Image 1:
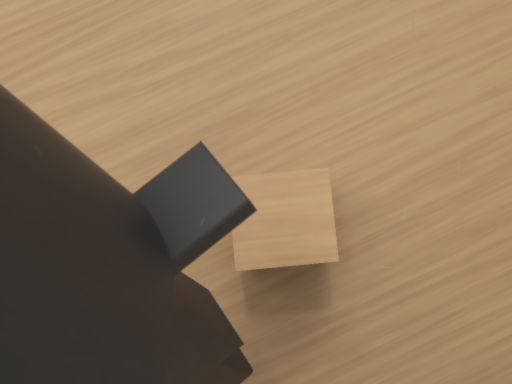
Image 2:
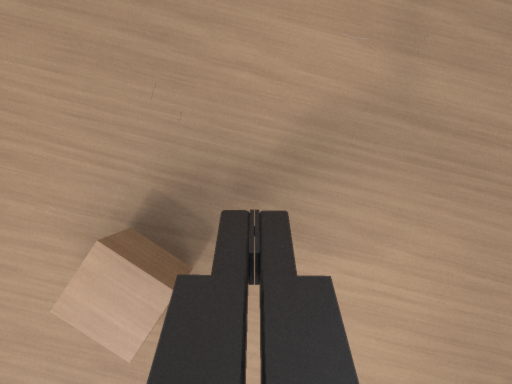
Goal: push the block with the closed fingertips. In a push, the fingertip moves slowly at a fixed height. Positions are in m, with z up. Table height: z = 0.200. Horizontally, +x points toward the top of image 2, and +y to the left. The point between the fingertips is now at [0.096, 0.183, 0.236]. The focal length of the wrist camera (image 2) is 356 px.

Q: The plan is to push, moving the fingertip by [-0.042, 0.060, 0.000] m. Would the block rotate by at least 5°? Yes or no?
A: Yes

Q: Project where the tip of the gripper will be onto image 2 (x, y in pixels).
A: [132, 310]

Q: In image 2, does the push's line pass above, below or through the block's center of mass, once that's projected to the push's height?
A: Below it

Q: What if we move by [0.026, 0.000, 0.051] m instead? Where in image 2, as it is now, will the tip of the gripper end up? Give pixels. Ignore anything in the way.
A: [254, 167]

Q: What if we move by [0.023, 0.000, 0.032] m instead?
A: [254, 175]
